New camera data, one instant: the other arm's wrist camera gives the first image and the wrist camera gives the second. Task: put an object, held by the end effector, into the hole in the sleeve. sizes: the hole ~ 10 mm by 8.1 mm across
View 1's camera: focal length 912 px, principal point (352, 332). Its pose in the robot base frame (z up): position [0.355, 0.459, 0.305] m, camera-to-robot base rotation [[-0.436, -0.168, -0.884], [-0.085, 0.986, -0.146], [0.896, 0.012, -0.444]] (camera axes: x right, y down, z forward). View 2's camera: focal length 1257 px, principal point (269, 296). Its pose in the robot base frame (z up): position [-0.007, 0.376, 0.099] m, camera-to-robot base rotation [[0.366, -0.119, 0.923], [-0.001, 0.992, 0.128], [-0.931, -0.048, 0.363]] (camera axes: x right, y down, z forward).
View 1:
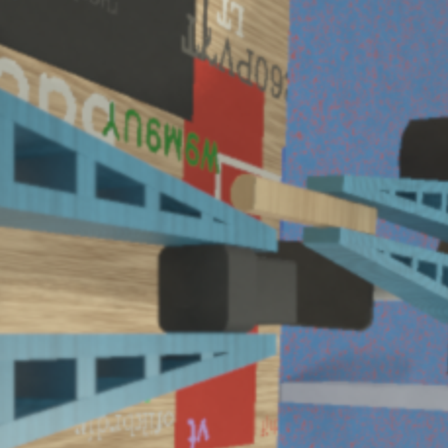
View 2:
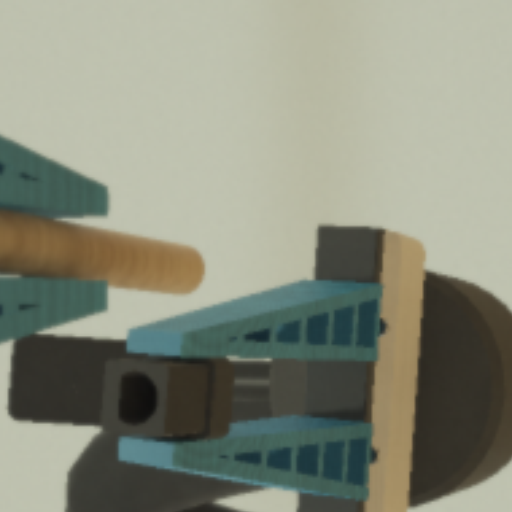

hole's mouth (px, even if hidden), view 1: (269, 294)
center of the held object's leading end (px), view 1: (245, 192)
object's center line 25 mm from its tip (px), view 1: (302, 206)
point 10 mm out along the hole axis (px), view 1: (294, 295)
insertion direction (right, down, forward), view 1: [-0.47, 0.00, -0.88]
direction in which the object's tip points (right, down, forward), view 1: [-0.47, 0.00, -0.88]
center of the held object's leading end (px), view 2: (182, 270)
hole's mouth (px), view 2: (134, 398)
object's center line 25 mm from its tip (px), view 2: (109, 258)
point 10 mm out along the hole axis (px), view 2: (106, 399)
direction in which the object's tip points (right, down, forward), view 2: [0.39, 0.05, 0.92]
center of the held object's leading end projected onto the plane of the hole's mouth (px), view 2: (209, 274)
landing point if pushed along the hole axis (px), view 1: (217, 186)
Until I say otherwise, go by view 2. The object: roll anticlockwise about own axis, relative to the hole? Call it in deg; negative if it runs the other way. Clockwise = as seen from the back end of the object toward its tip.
3.2
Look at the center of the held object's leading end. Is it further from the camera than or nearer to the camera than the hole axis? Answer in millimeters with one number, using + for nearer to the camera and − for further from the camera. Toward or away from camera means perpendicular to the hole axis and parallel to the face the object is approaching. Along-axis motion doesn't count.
14
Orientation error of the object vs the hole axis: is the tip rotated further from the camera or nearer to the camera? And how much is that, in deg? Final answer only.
0.0 deg
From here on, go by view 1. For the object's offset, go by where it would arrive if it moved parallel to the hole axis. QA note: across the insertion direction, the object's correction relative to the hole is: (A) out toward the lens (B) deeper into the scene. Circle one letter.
A
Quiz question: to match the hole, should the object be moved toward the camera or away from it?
Toward it
